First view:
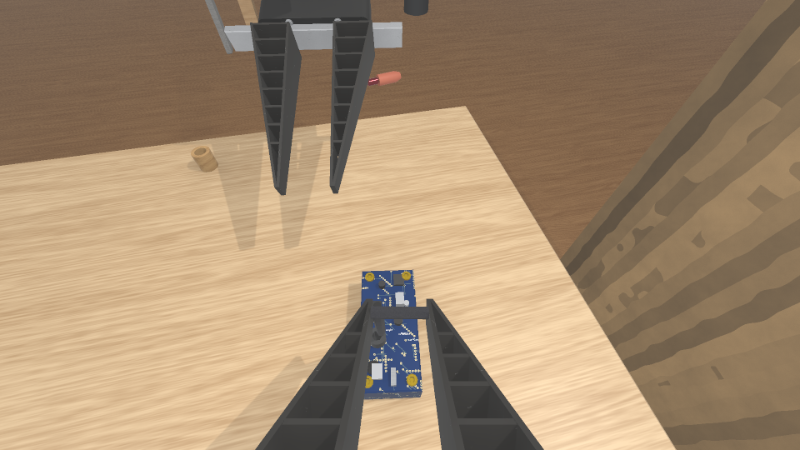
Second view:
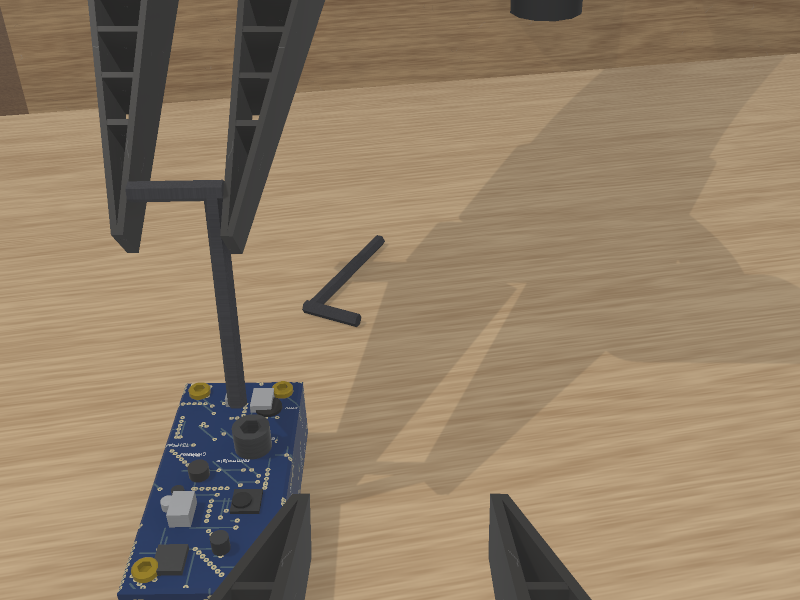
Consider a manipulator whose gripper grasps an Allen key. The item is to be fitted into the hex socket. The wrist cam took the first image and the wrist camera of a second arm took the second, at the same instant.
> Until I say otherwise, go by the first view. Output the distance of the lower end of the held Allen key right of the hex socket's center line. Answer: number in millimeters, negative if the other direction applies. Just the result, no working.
3
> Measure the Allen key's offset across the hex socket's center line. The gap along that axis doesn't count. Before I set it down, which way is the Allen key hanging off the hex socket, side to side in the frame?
Right
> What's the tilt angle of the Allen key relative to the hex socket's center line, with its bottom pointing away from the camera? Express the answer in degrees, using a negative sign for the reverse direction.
11
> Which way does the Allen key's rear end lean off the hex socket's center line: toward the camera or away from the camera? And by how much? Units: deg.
Toward, 11 degrees
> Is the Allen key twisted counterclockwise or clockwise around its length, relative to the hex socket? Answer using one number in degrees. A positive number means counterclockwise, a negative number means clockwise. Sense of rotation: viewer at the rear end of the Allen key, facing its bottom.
-2
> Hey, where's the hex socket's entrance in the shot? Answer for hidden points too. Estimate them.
(377,335)
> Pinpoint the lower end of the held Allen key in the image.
(381,331)
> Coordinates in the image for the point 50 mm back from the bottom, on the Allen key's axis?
(378,316)
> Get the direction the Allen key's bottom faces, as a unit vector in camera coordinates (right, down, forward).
[-0.03, 0.43, 0.90]
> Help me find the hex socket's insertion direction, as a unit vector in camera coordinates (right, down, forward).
[-0.01, 0.60, 0.80]
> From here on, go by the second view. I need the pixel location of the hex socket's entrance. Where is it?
(250,426)
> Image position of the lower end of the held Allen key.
(237,405)
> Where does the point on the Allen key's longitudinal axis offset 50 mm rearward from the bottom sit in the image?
(217,223)
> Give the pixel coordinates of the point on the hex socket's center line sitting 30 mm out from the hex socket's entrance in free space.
(237,336)
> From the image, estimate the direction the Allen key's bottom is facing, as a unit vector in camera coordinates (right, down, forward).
[0.03, 0.93, 0.38]
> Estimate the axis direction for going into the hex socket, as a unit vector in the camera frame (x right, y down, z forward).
[0.01, 0.83, 0.55]
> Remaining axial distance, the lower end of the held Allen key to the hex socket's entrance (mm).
8 mm
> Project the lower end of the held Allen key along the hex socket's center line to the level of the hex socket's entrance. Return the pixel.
(241,426)
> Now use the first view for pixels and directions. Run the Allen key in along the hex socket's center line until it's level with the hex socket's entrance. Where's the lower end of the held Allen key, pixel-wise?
(381,335)
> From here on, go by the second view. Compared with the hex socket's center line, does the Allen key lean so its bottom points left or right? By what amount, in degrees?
Left, 2 degrees
